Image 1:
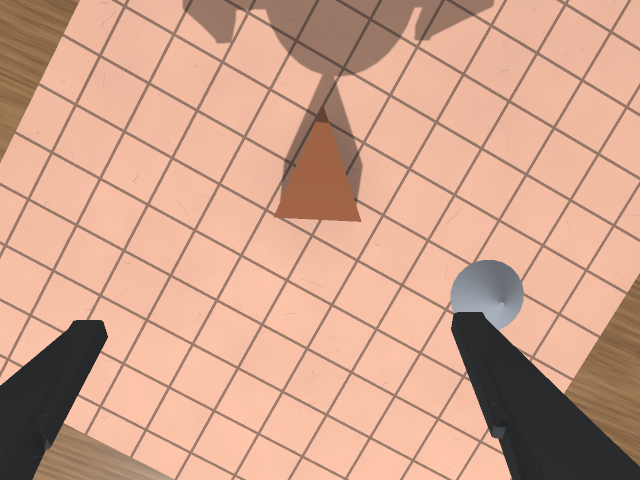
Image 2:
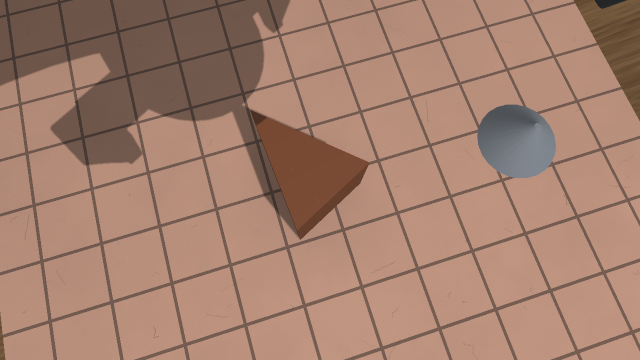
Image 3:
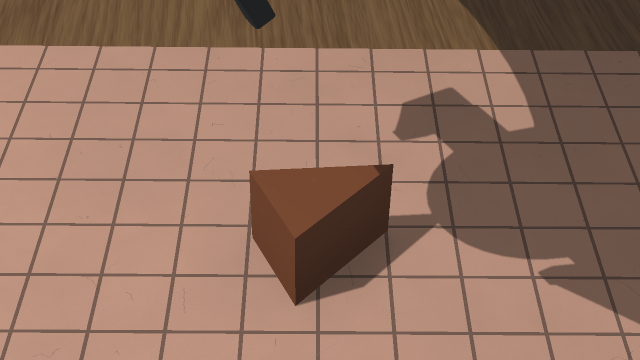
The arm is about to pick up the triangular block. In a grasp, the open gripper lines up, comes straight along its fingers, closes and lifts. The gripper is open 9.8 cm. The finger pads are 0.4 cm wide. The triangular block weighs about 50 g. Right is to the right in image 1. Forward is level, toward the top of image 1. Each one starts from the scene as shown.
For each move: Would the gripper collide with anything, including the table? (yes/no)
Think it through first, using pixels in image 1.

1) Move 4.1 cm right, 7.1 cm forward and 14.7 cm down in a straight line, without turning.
Path of the gripper's tip: [279, 324] to [367, 133]
Height above the table: 15.8 cm to 1.1 cm
Nothing is in the way.
Answer: no

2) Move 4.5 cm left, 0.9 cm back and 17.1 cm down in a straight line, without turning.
Path of the gripper's tip: [279, 324] to [227, 263]
Height above the table: 15.8 cm to -1.3 cm
After 16.4 cm, a finger hits the table at [148, 271].
Answer: yes

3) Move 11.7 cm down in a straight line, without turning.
Path of the gripper's tip: [279, 324] to [295, 262]
Height above the table: 15.8 cm to 4.1 cm
Nothing is in the way.
Answer: no

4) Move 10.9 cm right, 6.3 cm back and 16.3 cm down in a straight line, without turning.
Path of the gripper's tip: [279, 324] to [468, 348]
Height above the table: 15.8 cm to -0.4 cm
After 20.0 cm, a finger hits the table at [386, 353].
Answer: yes

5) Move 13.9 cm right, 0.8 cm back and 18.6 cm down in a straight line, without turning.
Path of the gripper's tip: [279, 324] to [504, 259]
Height above the table: 15.8 cm to -2.8 cm
After 19.7 cm, a finger hits the table at [407, 269].
Answer: yes
